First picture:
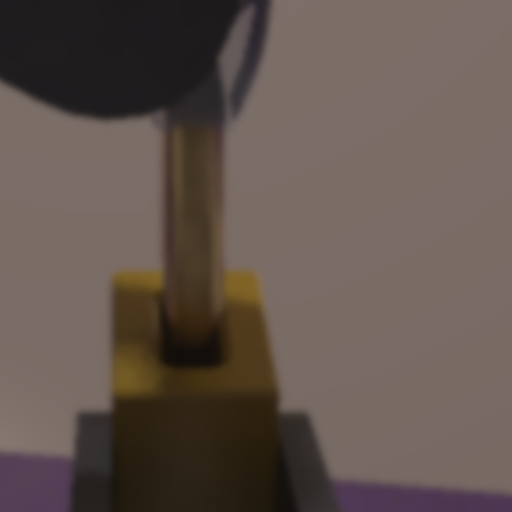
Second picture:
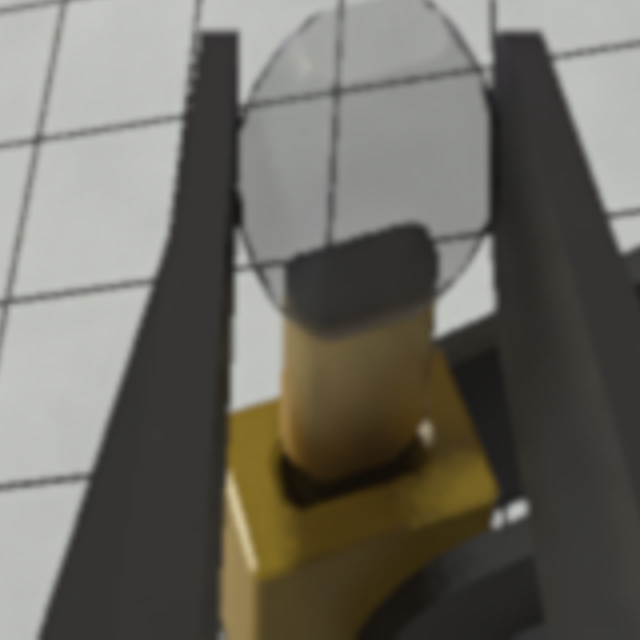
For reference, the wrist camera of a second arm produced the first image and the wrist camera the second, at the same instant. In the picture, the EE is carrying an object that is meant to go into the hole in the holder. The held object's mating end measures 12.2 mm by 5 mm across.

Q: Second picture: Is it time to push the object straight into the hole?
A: Yes. It's lined up and straight, so guide it straight in.

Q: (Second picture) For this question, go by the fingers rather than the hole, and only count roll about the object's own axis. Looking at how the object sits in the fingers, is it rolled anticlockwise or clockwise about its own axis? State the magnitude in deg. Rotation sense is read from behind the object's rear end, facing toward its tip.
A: 17.8° anticlockwise

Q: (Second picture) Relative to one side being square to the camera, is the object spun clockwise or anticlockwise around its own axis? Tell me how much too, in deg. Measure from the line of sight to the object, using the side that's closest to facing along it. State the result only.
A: 22.1° anticlockwise

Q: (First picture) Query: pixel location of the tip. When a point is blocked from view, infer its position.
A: [190, 324]

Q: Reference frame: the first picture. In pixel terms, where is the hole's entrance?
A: [190, 326]

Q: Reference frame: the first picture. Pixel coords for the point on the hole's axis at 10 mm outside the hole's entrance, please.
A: [191, 217]

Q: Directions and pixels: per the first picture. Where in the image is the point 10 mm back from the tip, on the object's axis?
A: [191, 215]

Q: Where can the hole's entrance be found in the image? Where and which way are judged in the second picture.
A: [352, 454]

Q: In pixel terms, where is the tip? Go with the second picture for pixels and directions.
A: [352, 452]

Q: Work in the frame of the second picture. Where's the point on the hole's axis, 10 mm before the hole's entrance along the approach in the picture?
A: [356, 374]

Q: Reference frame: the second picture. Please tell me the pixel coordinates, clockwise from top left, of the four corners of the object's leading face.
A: [301, 448], [390, 419], [404, 456], [313, 486]

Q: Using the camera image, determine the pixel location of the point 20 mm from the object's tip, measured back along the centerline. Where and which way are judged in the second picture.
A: [361, 287]

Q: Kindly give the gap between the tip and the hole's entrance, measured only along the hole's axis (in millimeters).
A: 0.2

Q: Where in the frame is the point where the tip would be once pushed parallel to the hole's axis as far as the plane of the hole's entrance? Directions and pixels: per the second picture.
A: [352, 453]

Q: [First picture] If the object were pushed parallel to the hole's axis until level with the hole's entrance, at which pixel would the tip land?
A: [190, 326]
